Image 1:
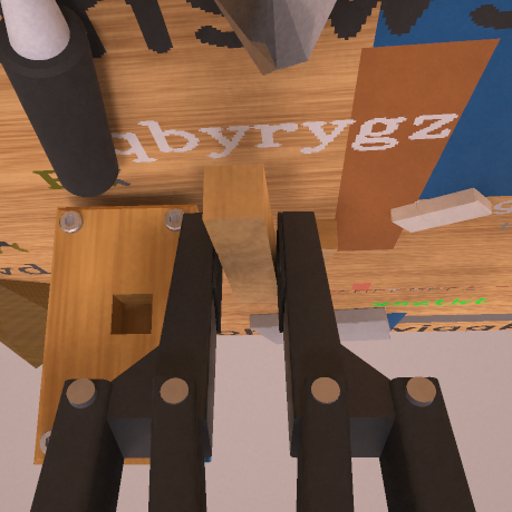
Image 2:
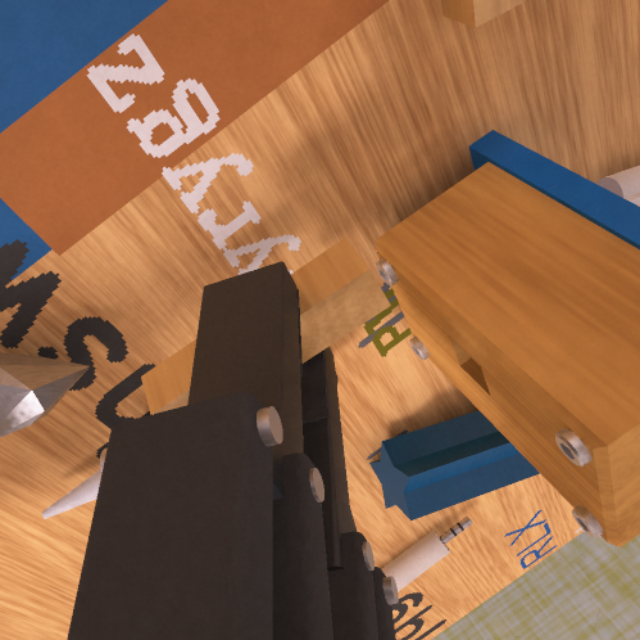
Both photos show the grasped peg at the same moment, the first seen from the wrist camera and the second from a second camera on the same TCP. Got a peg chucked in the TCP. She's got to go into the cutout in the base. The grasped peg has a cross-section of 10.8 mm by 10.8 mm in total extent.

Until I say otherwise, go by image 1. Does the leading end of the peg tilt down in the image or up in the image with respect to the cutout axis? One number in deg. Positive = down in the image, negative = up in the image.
5.9

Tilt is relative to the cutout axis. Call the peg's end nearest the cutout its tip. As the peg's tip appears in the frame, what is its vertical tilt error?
Tip tilted down

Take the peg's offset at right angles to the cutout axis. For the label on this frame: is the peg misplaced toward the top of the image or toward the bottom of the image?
Top

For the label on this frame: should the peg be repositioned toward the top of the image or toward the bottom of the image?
Bottom

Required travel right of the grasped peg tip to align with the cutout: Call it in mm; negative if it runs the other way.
-34.7

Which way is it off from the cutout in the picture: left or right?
Right

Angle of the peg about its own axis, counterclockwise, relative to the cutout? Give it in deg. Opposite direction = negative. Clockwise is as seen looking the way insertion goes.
0.0

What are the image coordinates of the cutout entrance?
(131, 313)

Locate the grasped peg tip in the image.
(258, 282)

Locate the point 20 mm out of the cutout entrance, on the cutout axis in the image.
(112, 298)

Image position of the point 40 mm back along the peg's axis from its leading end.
(238, 211)

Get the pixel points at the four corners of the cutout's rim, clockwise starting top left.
(112, 294), (152, 293), (151, 333), (110, 334)

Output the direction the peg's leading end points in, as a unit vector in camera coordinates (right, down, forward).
[0.13, 0.38, 0.92]

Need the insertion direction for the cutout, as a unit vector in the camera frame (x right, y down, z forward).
[0.05, 0.28, 0.96]

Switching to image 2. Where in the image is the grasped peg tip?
(368, 271)

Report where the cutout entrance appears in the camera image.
(469, 366)

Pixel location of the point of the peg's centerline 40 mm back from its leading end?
(194, 387)

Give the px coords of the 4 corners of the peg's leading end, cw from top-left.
(345, 237), (369, 268), (391, 305), (367, 273)

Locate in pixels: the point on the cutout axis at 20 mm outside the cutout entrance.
(393, 418)

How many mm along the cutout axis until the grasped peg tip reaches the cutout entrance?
10.1 mm

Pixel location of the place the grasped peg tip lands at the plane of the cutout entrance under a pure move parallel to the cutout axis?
(412, 240)

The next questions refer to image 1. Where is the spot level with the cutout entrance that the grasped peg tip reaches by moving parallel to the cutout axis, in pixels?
(259, 291)
